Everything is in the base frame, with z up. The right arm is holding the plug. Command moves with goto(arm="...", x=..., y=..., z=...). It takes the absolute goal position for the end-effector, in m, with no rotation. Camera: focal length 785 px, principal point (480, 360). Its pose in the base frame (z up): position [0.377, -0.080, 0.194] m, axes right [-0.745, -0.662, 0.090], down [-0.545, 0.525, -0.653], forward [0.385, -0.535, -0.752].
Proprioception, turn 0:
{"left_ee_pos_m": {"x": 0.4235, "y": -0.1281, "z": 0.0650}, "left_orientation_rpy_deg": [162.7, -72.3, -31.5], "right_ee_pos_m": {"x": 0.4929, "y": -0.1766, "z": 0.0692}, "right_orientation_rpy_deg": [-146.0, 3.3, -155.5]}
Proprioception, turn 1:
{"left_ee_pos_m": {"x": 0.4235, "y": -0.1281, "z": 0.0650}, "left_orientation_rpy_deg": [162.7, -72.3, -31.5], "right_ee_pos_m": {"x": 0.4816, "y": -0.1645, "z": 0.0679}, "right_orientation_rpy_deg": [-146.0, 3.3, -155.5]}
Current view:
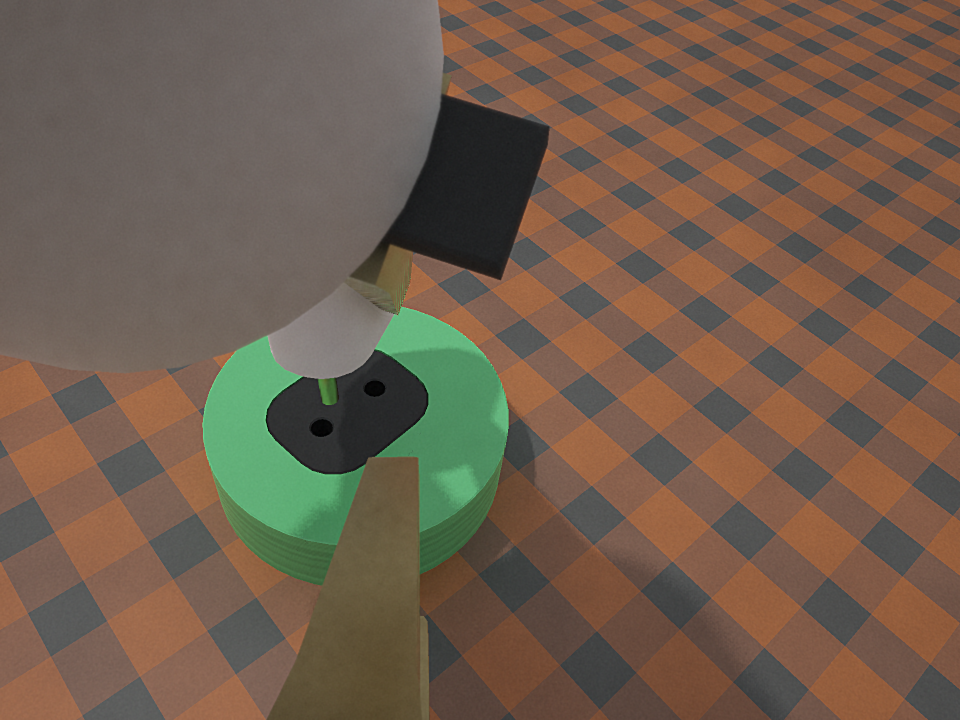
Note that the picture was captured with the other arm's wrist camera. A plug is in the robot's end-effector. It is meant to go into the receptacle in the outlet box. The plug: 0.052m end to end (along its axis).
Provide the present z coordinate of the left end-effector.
0.0650
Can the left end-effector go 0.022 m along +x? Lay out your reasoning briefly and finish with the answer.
Now at {"x": 0.4235, "y": -0.1281, "z": 0.0650}
Move by {"x": 0.0220, "y": 0.0000, "z": 0.0000}
x: 0.4235 + 0.0220 = 0.4455
y: -0.1281 + 0.0000 = -0.1281
z: 0.0650 + 0.0000 = 0.0650
=> goto(arm="left", x=0.4455, y=-0.1281, z=0.0650)
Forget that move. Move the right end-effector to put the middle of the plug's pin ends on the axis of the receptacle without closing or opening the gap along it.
goto(arm="right", x=0.4821, y=-0.1652, z=0.0679)
